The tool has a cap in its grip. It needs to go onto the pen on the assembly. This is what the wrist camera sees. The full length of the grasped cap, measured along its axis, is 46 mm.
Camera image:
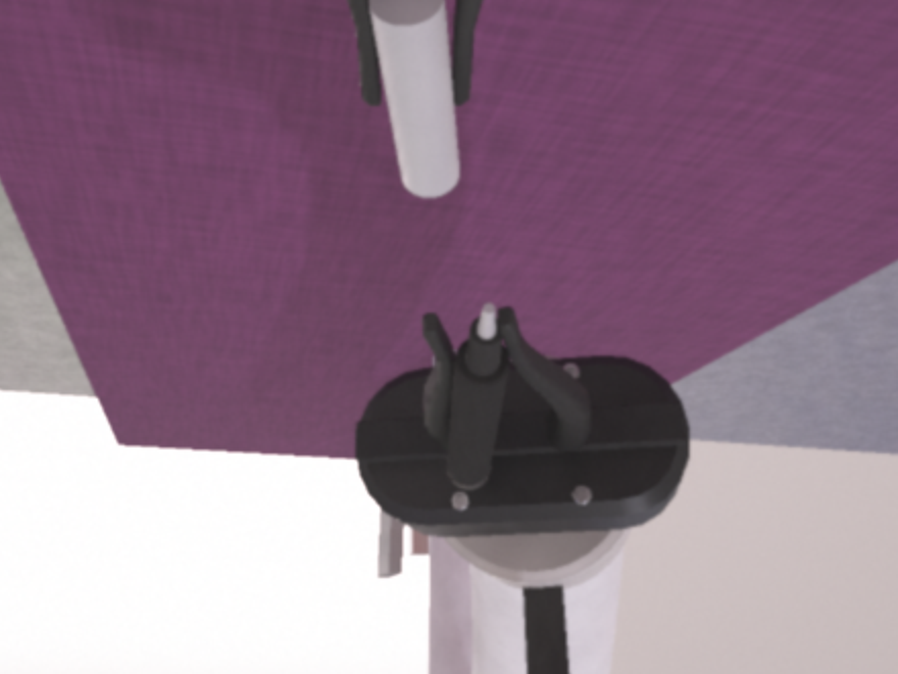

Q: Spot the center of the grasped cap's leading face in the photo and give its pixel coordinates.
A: (430, 173)
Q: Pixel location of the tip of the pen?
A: (489, 308)
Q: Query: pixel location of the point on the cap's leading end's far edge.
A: (432, 149)
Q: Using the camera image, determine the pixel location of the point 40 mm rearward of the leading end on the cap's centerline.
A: (410, 26)
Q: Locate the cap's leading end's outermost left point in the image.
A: (401, 173)
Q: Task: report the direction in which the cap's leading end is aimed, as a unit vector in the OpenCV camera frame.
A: [0.06, 0.54, 0.84]
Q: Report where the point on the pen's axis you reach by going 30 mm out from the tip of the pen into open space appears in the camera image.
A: (501, 218)
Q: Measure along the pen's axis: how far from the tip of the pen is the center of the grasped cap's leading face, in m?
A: 0.011 m
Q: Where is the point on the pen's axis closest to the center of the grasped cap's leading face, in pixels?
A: (493, 279)
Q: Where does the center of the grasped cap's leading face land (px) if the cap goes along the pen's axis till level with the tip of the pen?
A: (430, 205)
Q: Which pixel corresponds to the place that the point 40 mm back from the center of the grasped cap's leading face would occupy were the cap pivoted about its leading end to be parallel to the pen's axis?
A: (432, 17)
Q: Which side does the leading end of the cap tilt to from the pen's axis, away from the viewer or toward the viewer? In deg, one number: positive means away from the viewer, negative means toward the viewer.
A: 3
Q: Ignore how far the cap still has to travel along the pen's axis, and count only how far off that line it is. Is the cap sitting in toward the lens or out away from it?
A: out
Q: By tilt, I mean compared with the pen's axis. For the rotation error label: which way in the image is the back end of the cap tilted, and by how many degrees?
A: Left, 5°
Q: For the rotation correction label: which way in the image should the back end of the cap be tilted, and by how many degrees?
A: Right, 5°
